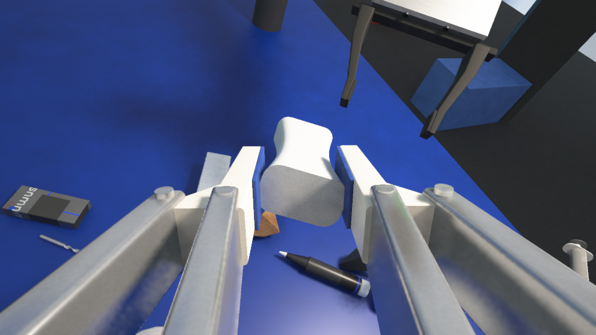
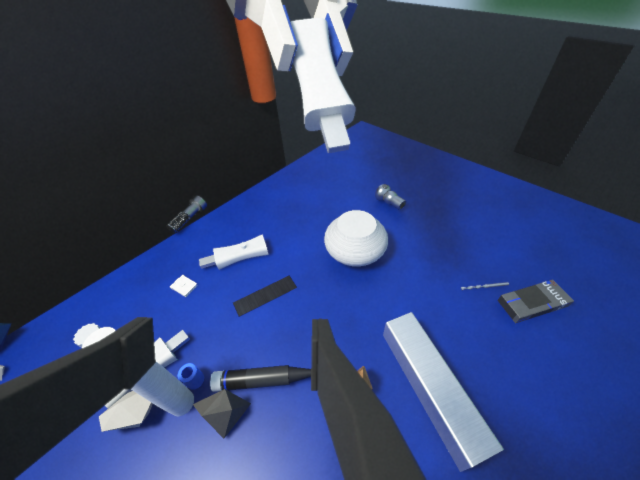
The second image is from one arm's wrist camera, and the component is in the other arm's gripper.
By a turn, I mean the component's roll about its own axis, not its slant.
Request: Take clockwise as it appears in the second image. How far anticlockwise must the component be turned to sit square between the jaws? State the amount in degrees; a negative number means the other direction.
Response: -17
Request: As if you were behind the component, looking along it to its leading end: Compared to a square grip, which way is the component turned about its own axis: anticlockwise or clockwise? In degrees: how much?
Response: 17° clockwise
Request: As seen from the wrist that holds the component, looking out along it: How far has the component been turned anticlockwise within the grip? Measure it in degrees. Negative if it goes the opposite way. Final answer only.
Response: -17
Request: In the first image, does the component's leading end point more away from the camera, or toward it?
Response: Away
